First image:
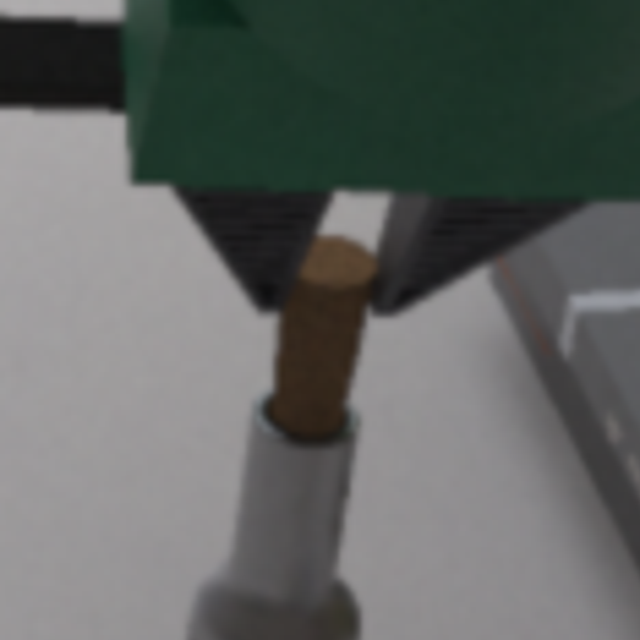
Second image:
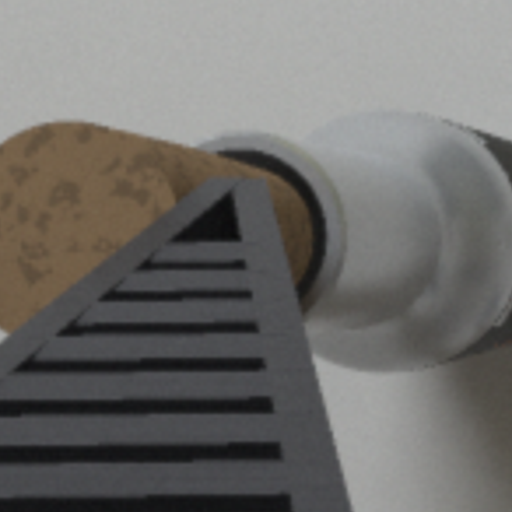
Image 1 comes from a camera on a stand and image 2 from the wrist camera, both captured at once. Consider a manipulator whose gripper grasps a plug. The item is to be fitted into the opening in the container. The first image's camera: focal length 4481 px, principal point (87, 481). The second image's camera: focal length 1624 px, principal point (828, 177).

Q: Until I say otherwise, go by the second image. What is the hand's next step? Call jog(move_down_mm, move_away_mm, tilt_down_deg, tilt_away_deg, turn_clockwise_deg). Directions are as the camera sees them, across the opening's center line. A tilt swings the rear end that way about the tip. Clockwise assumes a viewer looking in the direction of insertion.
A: jog(-0.1, 0.3, 0, 0, 0)
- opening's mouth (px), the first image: (305, 414)
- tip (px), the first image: (307, 413)
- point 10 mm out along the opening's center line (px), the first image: (314, 356)
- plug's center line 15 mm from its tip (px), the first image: (321, 325)
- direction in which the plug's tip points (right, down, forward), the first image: [-0.09, 0.80, 0.60]
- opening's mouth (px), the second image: (238, 237)
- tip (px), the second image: (241, 239)
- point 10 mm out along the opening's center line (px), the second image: (180, 236)
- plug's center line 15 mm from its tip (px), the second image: (151, 236)
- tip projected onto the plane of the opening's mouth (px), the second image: (242, 239)
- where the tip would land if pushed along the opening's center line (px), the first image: (307, 414)
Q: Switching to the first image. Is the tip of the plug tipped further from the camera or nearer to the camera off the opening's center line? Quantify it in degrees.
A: 0°
